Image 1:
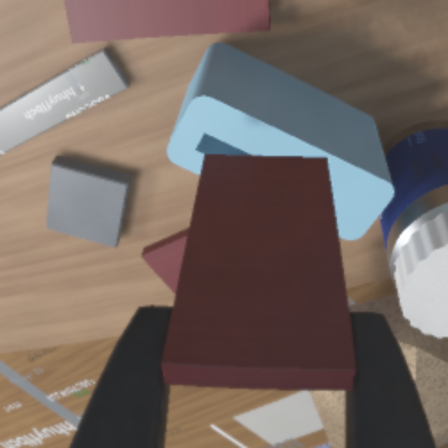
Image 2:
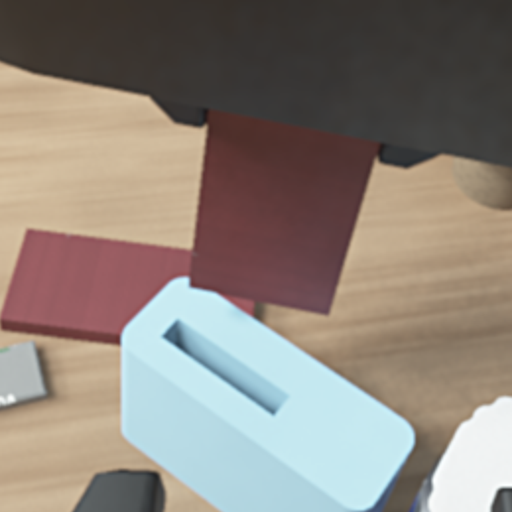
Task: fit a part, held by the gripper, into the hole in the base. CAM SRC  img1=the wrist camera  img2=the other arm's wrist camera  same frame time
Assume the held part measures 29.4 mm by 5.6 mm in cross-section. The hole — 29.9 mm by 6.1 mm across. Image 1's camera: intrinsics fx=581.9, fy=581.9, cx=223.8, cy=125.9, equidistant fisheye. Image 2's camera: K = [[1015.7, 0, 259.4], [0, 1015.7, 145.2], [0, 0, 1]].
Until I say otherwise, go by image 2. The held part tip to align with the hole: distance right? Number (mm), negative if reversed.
-4.9

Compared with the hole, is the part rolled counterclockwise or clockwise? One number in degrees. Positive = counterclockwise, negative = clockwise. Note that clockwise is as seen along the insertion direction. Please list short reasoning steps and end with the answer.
Across its leading end, its midline runs from [190, 277] to [330, 305]
Matched to the hole, that would run from [203, 254] to [319, 330]
So it's rolled about 27° counterclockwise
Answer: 27

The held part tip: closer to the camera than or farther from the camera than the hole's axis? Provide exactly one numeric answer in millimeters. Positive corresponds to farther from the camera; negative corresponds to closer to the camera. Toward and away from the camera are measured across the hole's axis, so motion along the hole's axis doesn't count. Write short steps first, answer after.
Image 2: leading end at [260, 291], hole at [224, 365]
Image 1: leading end at [265, 165], hole at [249, 164]
Let g be the gap along the axis, d the offset away from image 2's camera, and s the offset to the right in image 2
s ≈ 4.9 mm
In image 2 it looks 15.8 mm out along the axis: 0.51 g + 0.86 d - 0.02 s = 15.8
In image 1 it looks -0.2 mm out along the axis: 0.53 g - 0.84 d - 0.09 s = -0.2
Solving: g = 15.3 mm, d = 9.4 mm
Answer: 9.4

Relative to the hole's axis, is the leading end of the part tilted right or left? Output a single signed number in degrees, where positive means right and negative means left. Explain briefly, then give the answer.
Leading end at [260, 291]
30 mm back along its center line: [279, 196]
If it were straight, that would be at [276, 198]
The difference has a component of 2.5 px right
At about 5.42 px/mm, that's 2.5 / 5.42 = 0.5 mm
Its rear end leans asin(0.5 / 30) = 1° that way, so its leading end points left
Answer: -1

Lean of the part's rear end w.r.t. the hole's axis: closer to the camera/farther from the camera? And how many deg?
Farther, 1°
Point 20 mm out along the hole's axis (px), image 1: [245, 208]
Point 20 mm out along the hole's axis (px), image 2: [232, 312]
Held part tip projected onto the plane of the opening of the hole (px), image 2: [252, 331]
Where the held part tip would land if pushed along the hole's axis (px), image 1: [267, 134]
